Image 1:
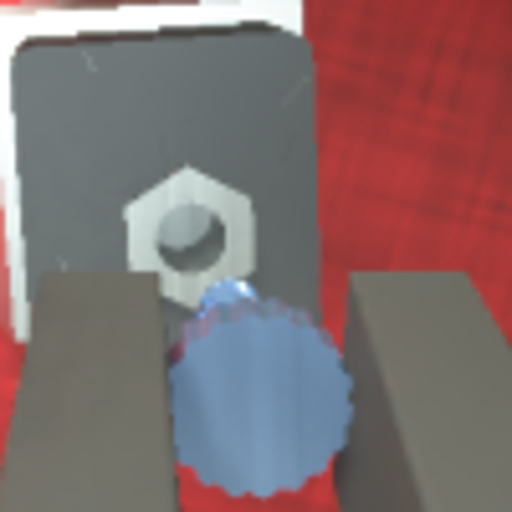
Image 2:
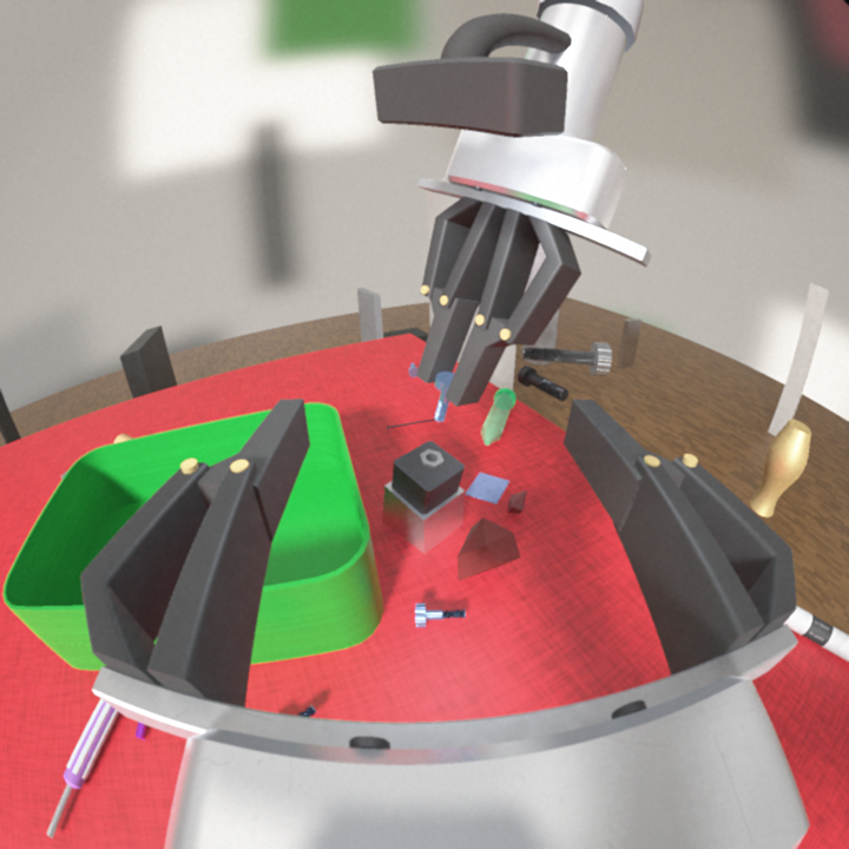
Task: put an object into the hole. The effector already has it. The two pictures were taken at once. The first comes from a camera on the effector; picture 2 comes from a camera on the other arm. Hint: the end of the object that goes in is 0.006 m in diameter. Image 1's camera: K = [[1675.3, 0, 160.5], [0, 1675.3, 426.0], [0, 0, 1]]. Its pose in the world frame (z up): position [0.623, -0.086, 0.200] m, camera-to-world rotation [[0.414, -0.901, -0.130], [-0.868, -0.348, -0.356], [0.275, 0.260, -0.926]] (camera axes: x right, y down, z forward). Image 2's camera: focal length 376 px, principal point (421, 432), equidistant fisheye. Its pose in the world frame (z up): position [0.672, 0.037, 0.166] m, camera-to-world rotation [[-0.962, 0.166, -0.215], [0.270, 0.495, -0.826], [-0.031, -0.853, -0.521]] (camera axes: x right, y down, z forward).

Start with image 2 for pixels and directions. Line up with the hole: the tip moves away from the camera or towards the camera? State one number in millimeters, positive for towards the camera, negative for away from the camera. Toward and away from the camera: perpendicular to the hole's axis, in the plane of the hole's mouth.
+1.5
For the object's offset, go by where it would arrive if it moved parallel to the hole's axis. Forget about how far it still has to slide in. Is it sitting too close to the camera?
No
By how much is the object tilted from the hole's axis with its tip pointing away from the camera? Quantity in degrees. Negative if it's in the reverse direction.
-0.7
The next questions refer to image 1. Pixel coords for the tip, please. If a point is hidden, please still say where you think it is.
(229, 310)
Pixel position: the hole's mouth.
(190, 238)
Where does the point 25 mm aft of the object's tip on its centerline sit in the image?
(254, 397)
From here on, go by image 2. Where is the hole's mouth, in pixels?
(431, 457)
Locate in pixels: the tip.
(439, 418)
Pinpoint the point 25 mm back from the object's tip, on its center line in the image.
(448, 382)
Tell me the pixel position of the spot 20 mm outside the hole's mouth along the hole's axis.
(436, 432)
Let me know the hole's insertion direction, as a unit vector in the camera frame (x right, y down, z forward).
[-0.11, 0.76, 0.64]
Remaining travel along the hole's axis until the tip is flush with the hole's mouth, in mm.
29.3 mm
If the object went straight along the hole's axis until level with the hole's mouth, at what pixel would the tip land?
(432, 455)
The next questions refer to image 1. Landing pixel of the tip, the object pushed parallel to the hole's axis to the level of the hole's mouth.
(198, 250)
